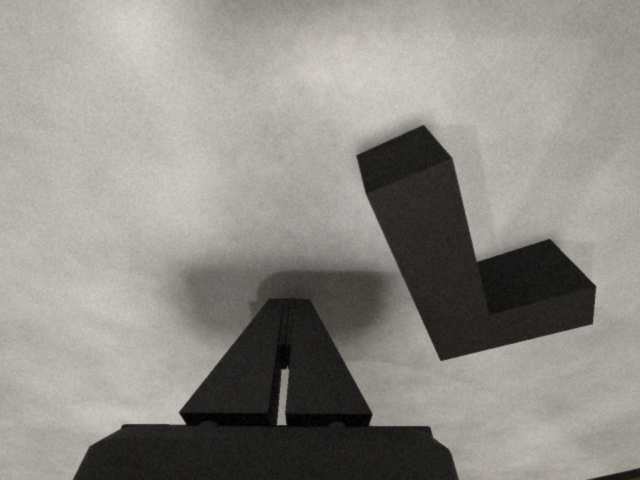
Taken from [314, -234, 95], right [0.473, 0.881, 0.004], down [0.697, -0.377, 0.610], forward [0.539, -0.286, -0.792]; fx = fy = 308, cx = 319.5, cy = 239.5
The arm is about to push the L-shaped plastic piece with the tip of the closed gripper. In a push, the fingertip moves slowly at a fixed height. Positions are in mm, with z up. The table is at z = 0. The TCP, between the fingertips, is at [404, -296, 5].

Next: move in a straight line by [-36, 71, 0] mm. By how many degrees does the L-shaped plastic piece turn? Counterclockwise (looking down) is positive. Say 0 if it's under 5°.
-35

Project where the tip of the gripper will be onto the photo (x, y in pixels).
[422, 173]
